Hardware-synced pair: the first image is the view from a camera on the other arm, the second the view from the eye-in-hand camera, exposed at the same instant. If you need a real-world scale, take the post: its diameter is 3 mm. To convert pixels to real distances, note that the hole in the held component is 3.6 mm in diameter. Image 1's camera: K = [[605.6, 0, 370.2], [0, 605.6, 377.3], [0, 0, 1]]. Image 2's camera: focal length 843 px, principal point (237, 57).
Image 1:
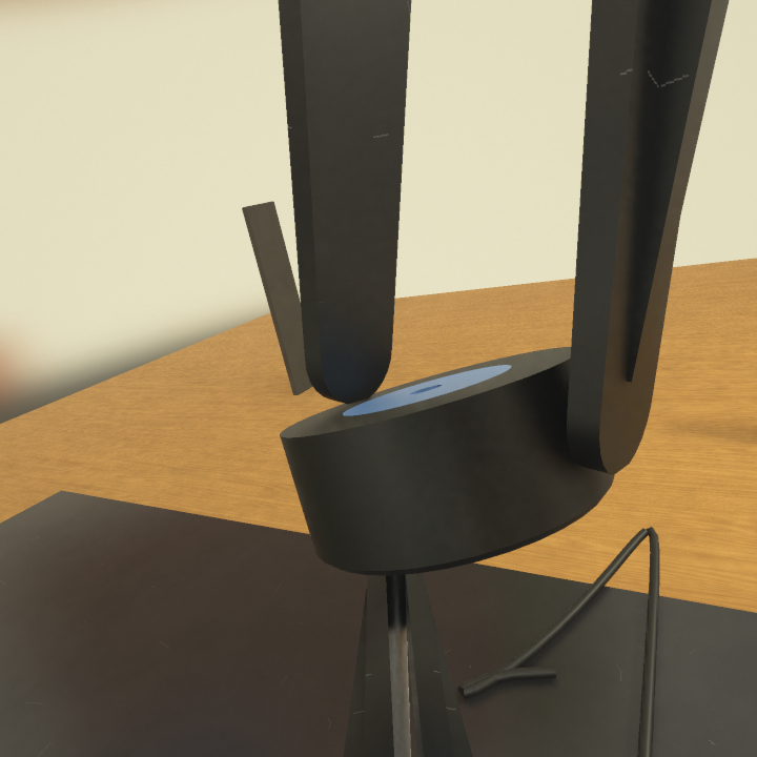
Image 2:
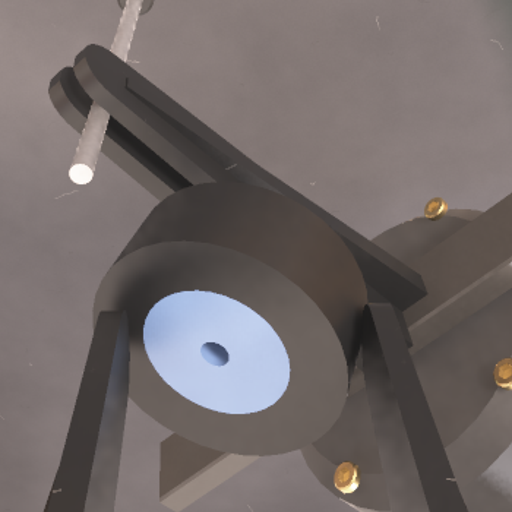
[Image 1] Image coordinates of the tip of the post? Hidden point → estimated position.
(390, 464)
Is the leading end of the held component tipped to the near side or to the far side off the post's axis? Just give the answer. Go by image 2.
Near side
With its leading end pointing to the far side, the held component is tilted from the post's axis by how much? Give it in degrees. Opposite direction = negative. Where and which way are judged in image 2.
-4
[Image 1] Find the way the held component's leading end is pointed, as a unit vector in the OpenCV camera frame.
[0.28, 0.96, 0.05]
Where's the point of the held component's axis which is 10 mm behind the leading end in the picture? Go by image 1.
(434, 419)
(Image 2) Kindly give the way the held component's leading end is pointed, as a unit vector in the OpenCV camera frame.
[0.31, -0.40, 0.86]
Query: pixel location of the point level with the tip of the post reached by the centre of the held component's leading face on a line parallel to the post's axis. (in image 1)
(460, 553)
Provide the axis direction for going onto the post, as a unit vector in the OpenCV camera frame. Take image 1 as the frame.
[0.04, 0.96, 0.26]
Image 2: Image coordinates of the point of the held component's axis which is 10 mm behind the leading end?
(223, 335)
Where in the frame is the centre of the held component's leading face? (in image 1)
(460, 508)
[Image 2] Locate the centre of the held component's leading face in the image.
(248, 282)
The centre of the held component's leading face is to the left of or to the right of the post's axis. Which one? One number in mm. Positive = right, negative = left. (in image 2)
+23
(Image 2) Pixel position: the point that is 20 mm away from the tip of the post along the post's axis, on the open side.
(50, 272)
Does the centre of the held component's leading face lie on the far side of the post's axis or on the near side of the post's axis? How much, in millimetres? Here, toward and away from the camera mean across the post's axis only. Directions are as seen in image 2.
10 mm to the far side
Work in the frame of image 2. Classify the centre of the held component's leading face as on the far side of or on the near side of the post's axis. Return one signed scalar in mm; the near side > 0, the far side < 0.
-10
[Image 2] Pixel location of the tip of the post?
(80, 174)
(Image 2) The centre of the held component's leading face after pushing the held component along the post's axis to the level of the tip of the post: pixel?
(248, 257)
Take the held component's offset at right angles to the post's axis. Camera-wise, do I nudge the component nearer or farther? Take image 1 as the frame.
farther
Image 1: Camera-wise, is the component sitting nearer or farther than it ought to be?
nearer
